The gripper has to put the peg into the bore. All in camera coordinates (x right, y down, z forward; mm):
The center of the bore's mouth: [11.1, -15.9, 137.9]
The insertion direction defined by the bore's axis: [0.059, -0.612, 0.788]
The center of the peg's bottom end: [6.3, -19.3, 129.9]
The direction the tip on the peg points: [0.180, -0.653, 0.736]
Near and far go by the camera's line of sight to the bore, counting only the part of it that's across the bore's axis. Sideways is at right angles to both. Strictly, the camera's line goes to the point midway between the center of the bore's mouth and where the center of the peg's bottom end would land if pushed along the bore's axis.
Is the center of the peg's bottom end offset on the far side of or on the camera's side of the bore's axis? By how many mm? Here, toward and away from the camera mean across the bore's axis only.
7.7 mm to the camera's side
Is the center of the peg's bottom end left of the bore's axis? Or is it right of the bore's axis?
Left
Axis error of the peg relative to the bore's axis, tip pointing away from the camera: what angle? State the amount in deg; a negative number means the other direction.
-4
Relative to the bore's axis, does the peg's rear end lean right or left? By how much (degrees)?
7° left
